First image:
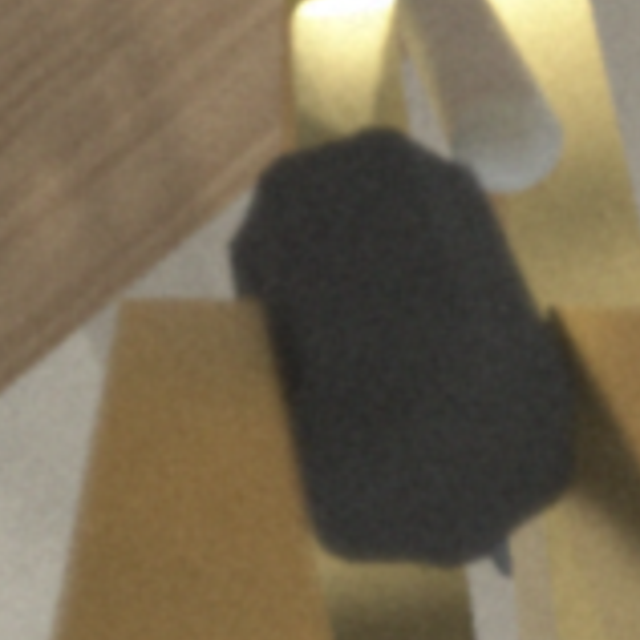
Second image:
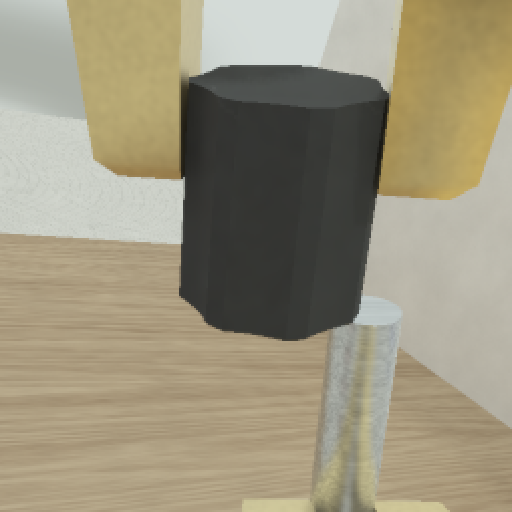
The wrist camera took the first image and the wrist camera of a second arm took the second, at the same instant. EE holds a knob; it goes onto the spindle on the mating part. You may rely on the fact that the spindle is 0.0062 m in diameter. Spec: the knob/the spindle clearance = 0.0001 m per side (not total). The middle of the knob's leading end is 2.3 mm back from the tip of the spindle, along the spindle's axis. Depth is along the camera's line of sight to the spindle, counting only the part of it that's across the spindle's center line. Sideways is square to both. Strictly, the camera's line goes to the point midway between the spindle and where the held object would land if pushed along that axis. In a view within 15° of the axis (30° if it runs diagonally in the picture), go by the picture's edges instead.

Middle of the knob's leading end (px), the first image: (360, 238)
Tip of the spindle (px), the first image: (507, 143)
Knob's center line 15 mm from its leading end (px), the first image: (414, 414)
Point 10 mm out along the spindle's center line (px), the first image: (553, 239)
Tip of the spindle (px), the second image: (366, 309)
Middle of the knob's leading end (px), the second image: (268, 299)
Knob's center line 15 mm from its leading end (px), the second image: (286, 118)
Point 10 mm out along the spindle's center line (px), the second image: (380, 198)
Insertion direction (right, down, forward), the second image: [-0.01, 0.91, 0.42]
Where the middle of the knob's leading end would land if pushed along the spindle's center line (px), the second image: (266, 324)
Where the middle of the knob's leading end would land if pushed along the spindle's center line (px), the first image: (353, 217)

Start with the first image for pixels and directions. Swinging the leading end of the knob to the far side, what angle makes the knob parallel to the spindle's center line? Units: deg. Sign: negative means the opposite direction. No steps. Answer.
2

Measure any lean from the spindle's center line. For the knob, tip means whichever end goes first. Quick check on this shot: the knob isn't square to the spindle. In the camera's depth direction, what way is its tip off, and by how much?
Toward the camera, 2°

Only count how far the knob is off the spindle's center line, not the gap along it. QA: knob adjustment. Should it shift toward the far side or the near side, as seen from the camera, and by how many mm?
Near side, 1 mm

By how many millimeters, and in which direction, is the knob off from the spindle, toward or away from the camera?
1 mm away from the camera
